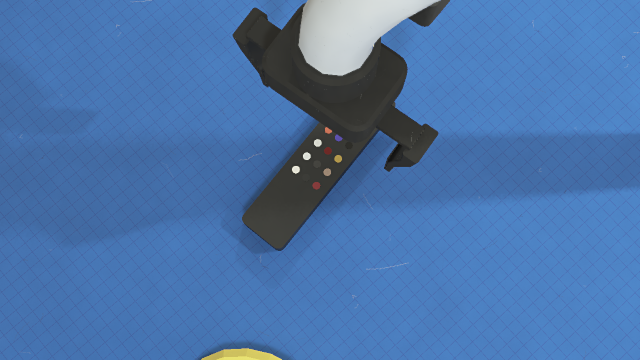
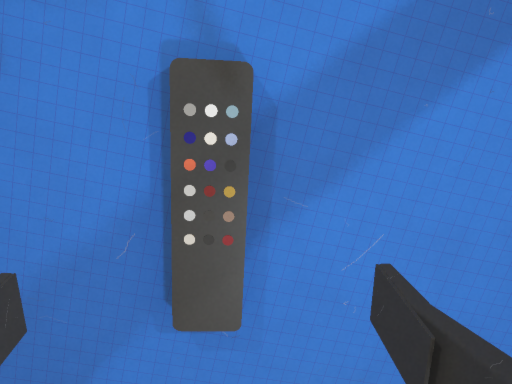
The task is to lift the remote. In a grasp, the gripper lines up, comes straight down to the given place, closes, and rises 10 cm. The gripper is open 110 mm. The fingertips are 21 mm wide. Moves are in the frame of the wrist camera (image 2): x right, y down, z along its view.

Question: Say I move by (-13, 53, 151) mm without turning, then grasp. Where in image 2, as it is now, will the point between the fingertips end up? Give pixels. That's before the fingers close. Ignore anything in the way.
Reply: (213, 314)

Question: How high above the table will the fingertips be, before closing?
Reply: 8 mm

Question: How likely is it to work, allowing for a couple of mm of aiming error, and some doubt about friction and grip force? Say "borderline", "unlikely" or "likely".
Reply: likely
